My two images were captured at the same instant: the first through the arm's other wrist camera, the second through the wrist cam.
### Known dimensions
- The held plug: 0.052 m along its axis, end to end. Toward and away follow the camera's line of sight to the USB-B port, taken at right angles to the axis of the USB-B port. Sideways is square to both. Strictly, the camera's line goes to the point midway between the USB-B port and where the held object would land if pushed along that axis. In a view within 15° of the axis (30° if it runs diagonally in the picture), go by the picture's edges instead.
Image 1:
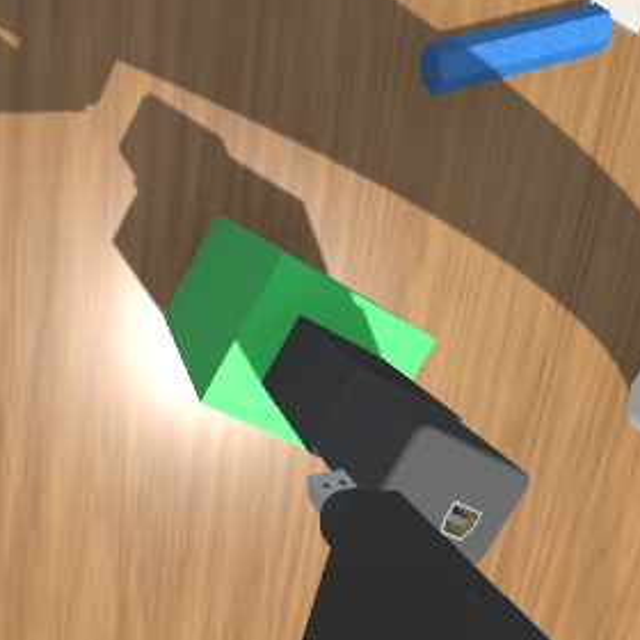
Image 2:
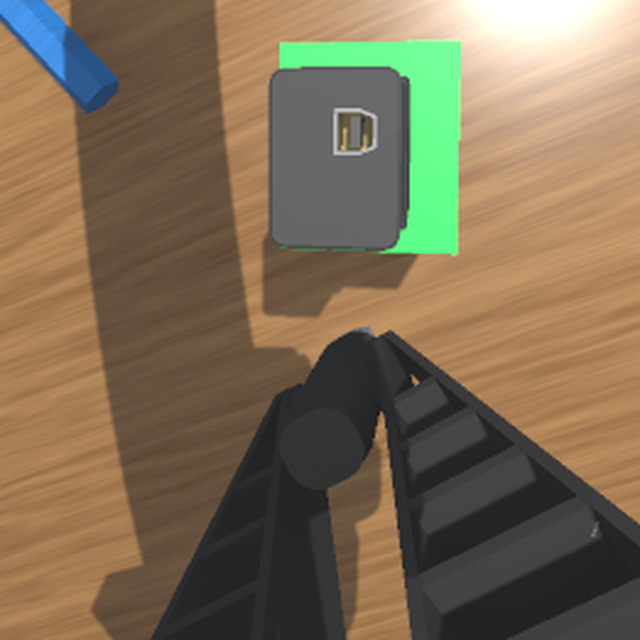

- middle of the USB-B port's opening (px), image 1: (459, 521)
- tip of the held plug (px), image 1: (324, 487)
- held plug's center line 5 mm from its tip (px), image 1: (333, 498)
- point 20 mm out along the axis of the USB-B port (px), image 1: (503, 567)
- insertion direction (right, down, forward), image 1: [-0.31, -0.31, 0.90]
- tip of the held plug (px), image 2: (361, 347)
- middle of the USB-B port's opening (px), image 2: (355, 131)
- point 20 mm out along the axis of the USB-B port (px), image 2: (345, 132)
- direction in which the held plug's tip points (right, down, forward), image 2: [0.20, -0.05, 0.98]
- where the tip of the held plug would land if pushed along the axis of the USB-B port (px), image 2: (364, 336)
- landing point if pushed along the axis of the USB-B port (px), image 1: (313, 470)

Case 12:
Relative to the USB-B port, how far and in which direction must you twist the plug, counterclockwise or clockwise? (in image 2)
Twist it 33° clockwise.

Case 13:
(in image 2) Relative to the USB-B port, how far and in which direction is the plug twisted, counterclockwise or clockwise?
It's twisted 33° counterclockwise.

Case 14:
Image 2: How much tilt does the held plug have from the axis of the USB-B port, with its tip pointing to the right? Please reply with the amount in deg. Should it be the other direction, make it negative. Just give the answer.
+1

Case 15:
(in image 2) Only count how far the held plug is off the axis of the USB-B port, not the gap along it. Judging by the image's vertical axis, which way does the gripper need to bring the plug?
Up

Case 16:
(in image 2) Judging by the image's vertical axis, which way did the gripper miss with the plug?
Down

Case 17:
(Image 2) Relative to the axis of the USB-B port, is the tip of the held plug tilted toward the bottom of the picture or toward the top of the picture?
down

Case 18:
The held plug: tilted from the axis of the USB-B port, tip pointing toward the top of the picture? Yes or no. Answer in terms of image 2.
no

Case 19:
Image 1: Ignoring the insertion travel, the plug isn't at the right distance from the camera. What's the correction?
Move it farther from the camera.
